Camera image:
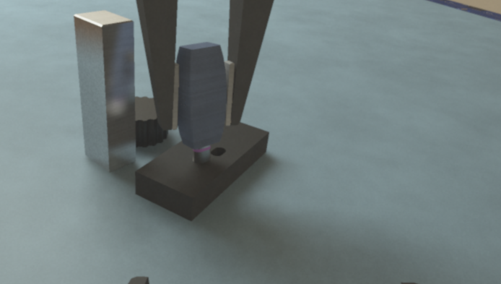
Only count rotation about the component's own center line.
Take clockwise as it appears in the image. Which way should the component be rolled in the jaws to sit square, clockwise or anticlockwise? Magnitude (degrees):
clockwise, 18 degrees
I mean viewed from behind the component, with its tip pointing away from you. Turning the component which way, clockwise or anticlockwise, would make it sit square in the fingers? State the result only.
clockwise
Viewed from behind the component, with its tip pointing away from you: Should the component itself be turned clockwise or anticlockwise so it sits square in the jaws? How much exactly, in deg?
clockwise, 18 degrees
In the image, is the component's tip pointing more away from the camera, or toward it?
away
